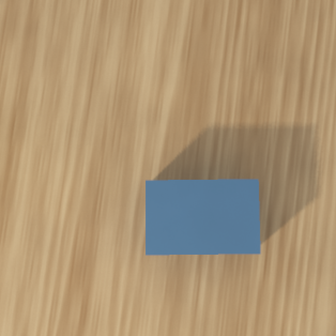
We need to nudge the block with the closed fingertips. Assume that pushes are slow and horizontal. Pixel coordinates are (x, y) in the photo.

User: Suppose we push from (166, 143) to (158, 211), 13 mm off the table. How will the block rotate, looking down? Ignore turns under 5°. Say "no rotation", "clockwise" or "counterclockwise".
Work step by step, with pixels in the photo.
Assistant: In the photo, it goes mostly down.
The center of mass is at (201, 217).
The push's line passes left of the center of mass.
Pushing down, left of the center of mass, turns it counterclockwise.
Answer: counterclockwise
